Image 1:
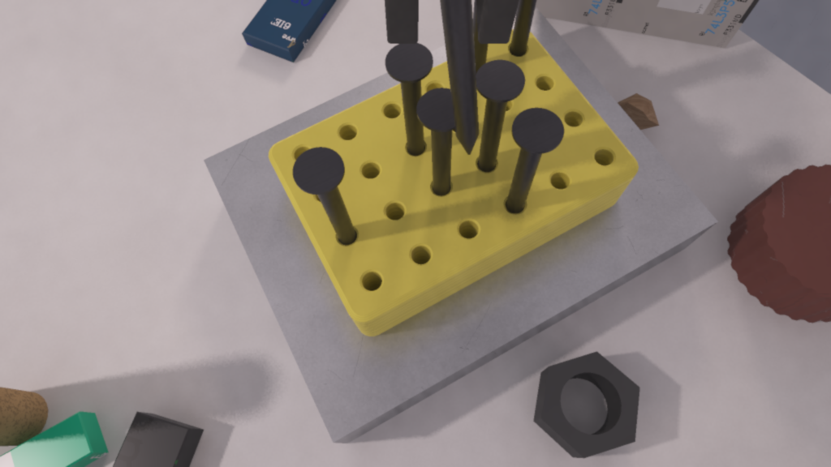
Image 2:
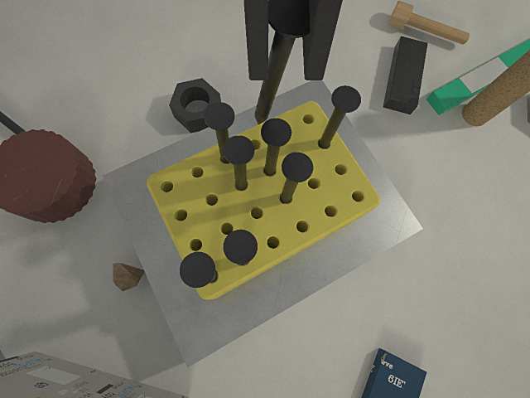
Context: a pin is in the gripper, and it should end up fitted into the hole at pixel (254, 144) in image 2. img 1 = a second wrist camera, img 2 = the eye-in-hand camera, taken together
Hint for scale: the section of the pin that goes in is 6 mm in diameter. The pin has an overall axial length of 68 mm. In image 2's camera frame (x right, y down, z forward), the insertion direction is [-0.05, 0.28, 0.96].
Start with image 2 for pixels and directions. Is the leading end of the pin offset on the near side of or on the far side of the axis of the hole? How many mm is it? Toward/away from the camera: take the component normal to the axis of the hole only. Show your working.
Image 2: tip at [258, 123], hole at [254, 144]
Image 1: tip at [469, 153], hole at [468, 228]
Let g be the gap along the axis, d the offset away from image 2's camera, and s the offset to the right in image 2
s ≈ 1.6 mm
In image 2 it looks 9.2 mm out along the axis: 0.44 g + 0.9 d - 0.01 s = 9.2
In image 1 it looks 20.1 mm out along the axis: 0.39 g - 0.92 d - 0.11 s = 20.1
Solving: g = 35.4 mm, d = -7.0 mm
Final answer: 7.0 mm to the near side
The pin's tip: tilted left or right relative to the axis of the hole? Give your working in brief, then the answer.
Tip at [258, 123]
50 mm back along its center line: [279, 56]
If it were straight, that would be at [263, 42]
The difference has a component of 16.2 px right
At about 3.27 px/mm, that's 16.2 / 3.27 = 5.0 mm
Its upper end leans asin(5.0 / 50) = 6° that way, so its tip points left
Final answer: Left
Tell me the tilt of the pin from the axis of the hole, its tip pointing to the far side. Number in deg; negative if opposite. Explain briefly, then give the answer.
Tip at [258, 123]
50 mm back along its center line: [279, 56]
If it were straight, that would be at [263, 42]
The difference has a component of 11.9 px to the near side
At about 2.71 px/mm, that's 11.9 / 2.71 = 4.4 mm
Its upper end leans asin(4.4 / 50) = 5° that way, so its tip points to the far side
Final answer: 5
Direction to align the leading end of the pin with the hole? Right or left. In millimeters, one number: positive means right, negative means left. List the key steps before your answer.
Tip at [258, 123], hole at [254, 144]
Gap along the axis ≈ 35.7 mm
Pushed straight in, it lands at [256, 155]
Its miss has a component of 2.9 px right
Scale that way ≈ 1.78 px/mm
Offset = 2.9 / 1.78 = 1.6 mm
Final answer: -1.6
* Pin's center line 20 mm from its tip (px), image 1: [464, 103]
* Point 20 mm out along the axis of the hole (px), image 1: [472, 202]
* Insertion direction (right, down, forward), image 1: [0.05, 0.37, 0.93]
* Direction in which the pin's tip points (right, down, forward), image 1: [0.14, 0.45, 0.88]
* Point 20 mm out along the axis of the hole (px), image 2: [255, 126]
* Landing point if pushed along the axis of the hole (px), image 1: [463, 209]
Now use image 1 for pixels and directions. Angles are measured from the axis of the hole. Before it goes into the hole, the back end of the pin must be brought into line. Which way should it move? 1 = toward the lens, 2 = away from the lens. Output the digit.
1
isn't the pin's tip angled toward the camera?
yes
